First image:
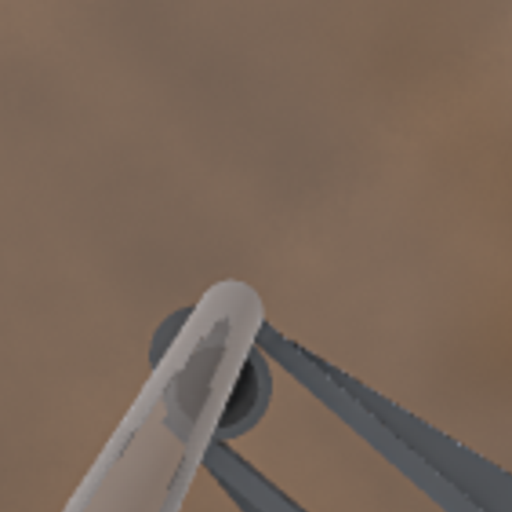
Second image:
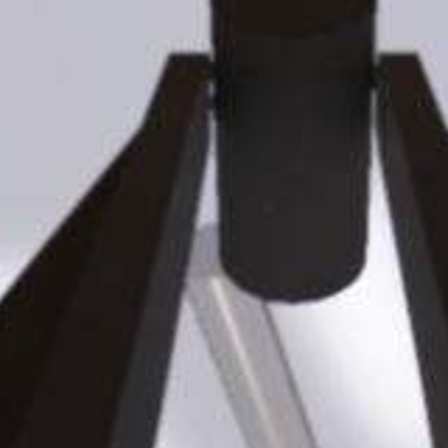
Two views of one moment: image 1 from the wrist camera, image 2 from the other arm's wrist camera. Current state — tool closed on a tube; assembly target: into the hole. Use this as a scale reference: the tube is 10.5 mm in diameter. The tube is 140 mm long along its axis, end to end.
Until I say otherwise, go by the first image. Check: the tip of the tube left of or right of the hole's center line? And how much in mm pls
right, 1 mm
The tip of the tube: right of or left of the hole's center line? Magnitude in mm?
right, 1 mm
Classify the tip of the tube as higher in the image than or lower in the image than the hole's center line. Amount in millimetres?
higher, 14 mm
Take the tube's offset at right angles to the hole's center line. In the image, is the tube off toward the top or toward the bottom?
Top
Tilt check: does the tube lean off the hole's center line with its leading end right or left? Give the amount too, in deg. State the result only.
right, 13°
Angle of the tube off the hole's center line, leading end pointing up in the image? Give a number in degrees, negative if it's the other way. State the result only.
5
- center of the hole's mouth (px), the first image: (216, 387)
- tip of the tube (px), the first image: (231, 311)
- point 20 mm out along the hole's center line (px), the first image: (230, 410)
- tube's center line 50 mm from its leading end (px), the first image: (186, 393)
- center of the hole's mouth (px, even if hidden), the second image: (293, 252)
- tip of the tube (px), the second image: (210, 250)
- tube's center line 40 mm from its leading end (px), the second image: (276, 432)
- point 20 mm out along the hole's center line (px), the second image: (293, 370)
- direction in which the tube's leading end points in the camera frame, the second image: [-0.22, -0.83, -0.52]
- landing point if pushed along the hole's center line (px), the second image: (208, 211)
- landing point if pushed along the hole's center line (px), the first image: (226, 306)
